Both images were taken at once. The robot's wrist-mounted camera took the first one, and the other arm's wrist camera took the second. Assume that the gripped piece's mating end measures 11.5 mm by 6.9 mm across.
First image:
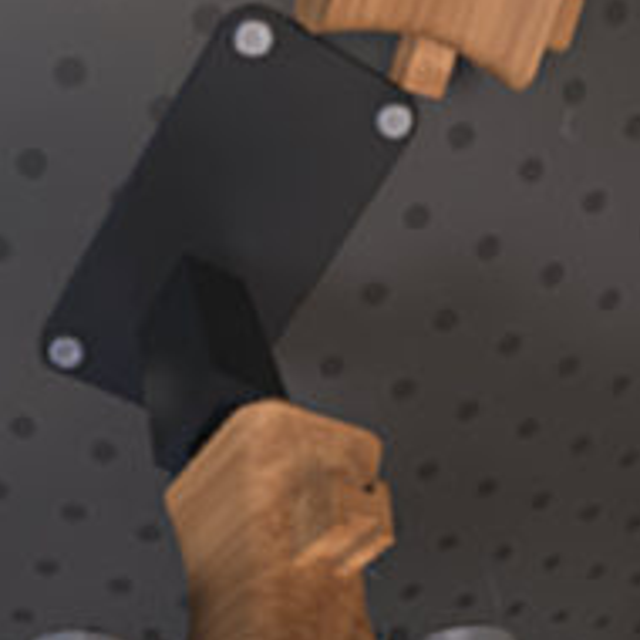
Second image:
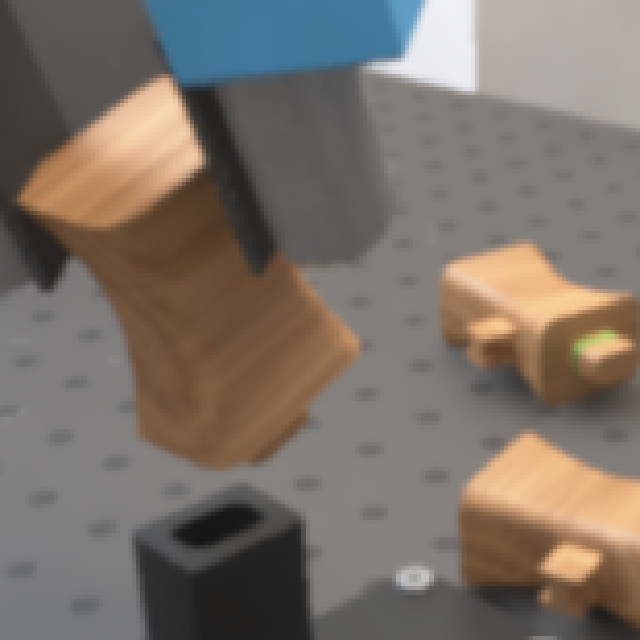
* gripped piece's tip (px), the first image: (269, 425)
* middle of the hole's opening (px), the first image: (223, 436)
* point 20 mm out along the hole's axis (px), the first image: (246, 528)
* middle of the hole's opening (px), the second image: (218, 524)
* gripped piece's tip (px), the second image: (270, 435)
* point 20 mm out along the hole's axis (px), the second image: (203, 384)
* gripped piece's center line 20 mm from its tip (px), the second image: (217, 314)
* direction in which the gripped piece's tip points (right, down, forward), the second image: [0.21, 0.71, 0.67]
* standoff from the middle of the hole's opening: 9.3 mm
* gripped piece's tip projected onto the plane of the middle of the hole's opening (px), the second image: (275, 497)
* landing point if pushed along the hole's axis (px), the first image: (256, 386)
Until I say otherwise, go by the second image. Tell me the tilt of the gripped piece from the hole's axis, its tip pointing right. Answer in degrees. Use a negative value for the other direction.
15
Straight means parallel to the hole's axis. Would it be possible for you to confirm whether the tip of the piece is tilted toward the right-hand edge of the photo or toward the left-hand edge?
It is tilted toward the right-hand edge.
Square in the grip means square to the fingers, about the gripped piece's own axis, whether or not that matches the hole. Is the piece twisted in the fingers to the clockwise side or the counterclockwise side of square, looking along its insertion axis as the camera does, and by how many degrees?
the clockwise side, 28 degrees
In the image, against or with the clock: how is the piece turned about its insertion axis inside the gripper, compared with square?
with the clock
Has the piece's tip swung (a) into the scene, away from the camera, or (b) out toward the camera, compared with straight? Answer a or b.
a
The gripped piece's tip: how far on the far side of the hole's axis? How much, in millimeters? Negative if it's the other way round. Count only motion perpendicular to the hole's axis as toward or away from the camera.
5.5
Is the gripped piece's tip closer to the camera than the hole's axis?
no
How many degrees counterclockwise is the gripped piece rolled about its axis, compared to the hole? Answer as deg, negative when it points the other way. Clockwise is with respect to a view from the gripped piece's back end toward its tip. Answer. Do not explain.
5
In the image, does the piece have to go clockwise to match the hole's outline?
Yes.
